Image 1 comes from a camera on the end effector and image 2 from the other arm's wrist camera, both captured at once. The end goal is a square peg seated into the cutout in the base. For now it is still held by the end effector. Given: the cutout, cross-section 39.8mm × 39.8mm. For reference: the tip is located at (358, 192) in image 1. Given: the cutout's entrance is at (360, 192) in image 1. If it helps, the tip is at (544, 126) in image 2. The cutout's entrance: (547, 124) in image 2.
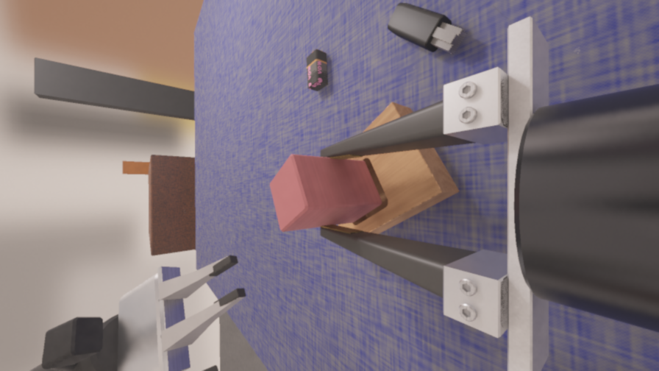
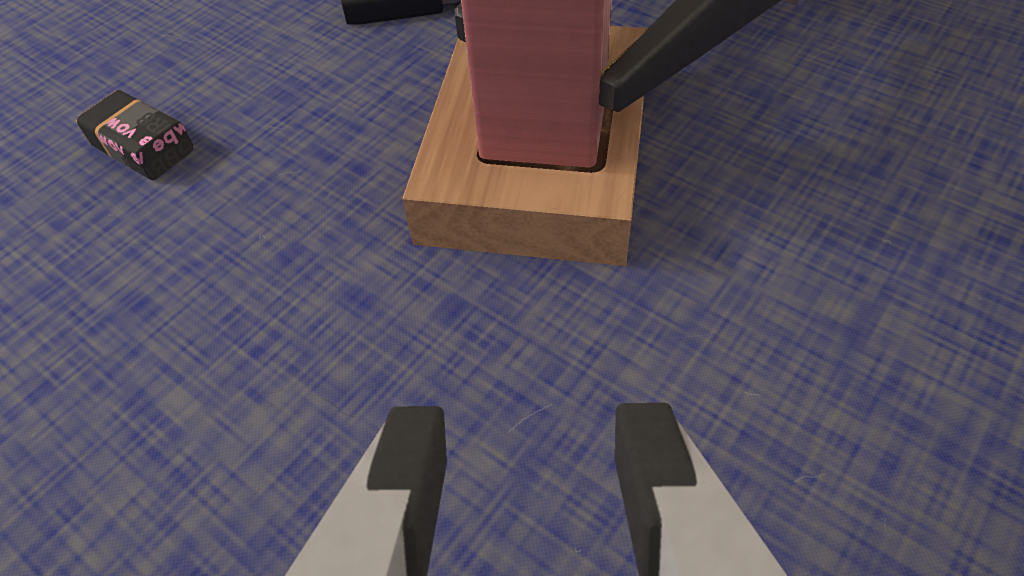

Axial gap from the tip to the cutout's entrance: 0 mm
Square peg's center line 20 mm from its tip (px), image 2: (543, 74)
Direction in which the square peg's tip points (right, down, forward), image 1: [0.79, 0.00, 0.61]
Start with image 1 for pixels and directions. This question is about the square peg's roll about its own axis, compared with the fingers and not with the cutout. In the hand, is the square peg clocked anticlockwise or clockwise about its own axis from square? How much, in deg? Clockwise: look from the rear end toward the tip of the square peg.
30 deg anticlockwise
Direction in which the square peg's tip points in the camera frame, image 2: [0.05, 0.60, 0.80]
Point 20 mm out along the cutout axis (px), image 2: (547, 72)
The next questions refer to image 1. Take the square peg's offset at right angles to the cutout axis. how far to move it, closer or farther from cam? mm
closer, 2 mm
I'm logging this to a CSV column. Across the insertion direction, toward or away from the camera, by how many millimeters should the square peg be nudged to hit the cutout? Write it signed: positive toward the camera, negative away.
2
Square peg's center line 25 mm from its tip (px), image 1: (332, 193)
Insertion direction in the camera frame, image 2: [0.05, 0.60, 0.80]
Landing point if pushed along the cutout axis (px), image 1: (358, 192)
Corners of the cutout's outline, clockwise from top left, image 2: (497, 80), (616, 88), (604, 174), (474, 162)
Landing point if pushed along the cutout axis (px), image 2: (544, 127)
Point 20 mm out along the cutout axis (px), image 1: (340, 193)
